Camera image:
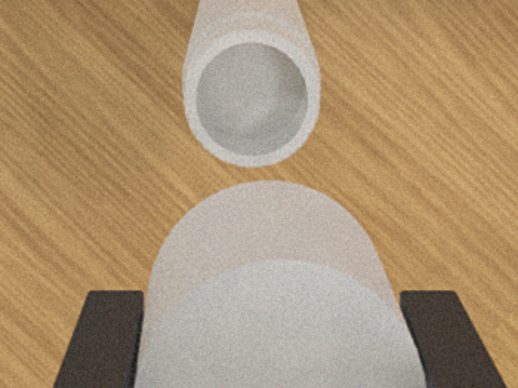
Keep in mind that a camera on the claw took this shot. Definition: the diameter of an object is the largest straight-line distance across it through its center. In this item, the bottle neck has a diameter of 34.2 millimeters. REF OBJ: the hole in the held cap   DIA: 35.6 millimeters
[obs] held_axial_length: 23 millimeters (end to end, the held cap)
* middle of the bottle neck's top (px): (251, 99)
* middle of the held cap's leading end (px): (267, 300)
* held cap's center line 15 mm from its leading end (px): (275, 367)
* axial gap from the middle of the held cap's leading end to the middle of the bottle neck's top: 62.8 mm
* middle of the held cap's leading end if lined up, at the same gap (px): (257, 234)
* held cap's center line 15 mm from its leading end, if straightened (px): (270, 367)
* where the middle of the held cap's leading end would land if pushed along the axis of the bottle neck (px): (258, 141)
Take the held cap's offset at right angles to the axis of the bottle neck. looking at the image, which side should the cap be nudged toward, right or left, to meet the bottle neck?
left
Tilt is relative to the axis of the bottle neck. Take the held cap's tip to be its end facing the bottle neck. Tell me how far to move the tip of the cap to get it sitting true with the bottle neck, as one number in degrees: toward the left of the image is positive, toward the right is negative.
-2°
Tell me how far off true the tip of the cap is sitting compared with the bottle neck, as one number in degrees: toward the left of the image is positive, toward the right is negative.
2°
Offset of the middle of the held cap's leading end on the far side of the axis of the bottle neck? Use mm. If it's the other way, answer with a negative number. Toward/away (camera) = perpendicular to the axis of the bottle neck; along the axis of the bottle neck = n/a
10.6
